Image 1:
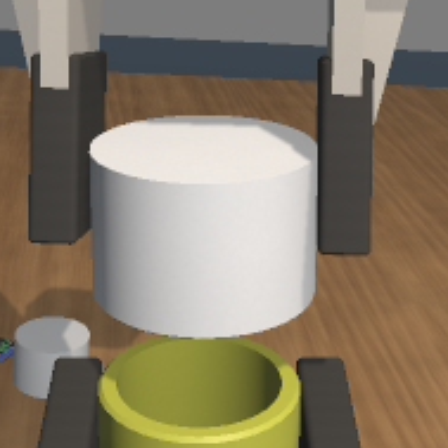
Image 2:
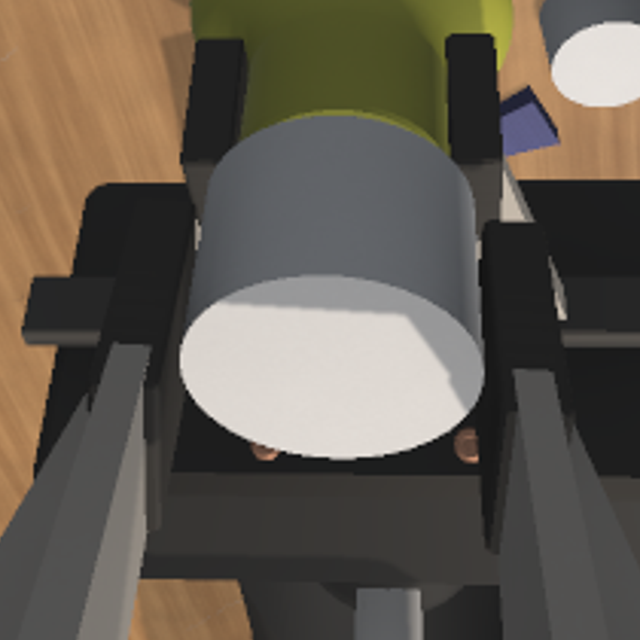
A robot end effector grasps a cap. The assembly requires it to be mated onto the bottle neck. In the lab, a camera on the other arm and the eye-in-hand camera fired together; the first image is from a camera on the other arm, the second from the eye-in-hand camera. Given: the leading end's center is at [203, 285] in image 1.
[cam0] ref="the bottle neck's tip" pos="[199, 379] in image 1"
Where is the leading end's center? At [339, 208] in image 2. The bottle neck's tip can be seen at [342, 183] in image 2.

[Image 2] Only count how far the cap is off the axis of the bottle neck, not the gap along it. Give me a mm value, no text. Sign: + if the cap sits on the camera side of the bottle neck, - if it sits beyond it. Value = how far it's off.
8
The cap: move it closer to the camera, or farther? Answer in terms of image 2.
Farther
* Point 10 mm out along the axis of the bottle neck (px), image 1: [199, 316]
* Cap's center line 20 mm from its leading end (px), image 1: [203, 161]
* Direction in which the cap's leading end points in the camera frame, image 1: [0.00, 0.98, 0.19]
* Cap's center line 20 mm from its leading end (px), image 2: [332, 352]
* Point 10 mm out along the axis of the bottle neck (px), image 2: [339, 244]
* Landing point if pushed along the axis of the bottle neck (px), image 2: [343, 141]
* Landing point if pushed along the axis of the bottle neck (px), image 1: [203, 351]
